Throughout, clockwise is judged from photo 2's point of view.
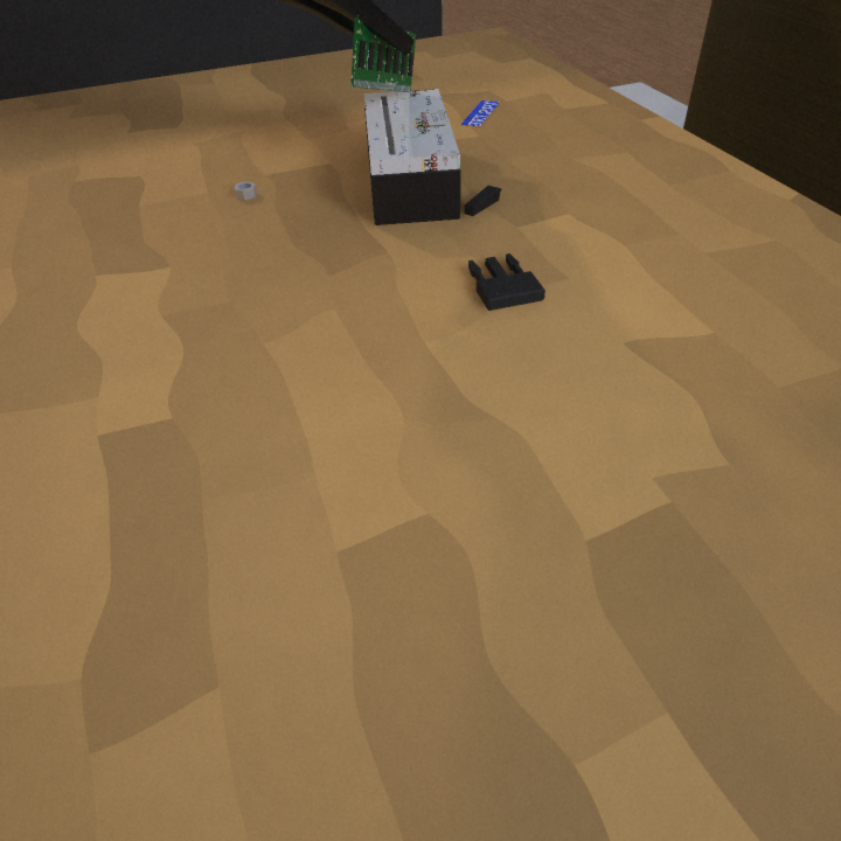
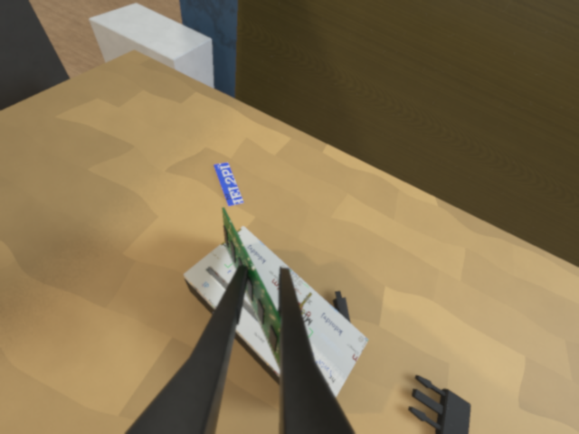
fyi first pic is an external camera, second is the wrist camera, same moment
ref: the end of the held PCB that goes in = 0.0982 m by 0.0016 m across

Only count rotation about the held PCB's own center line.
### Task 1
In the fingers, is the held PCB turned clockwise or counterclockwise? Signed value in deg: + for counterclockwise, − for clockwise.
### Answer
+27
